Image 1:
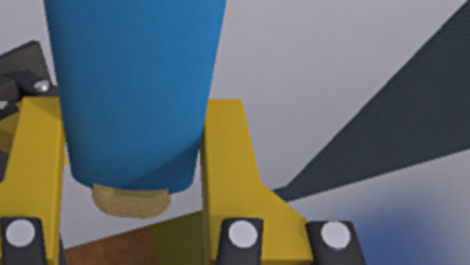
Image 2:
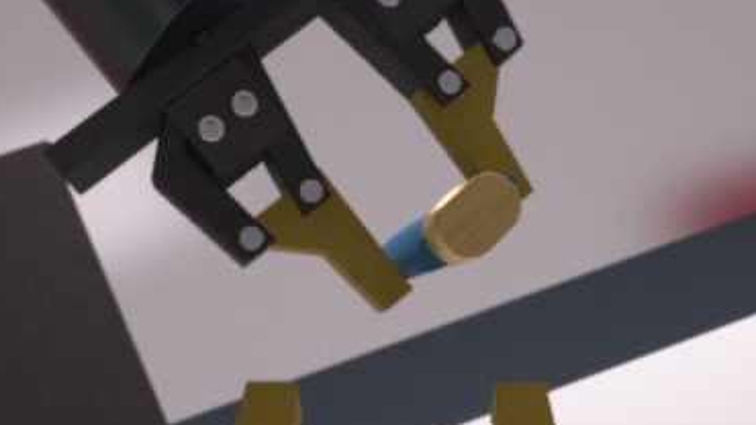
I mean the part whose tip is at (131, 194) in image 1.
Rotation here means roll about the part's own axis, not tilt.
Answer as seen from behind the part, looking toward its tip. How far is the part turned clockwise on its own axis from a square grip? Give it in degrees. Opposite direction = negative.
+5
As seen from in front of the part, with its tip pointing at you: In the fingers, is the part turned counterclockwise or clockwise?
counterclockwise
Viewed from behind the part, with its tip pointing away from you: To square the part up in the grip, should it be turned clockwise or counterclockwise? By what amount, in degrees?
5 degrees counterclockwise
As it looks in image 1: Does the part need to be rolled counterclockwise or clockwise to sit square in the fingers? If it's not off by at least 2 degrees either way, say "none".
counterclockwise
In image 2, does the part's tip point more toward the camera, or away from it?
toward
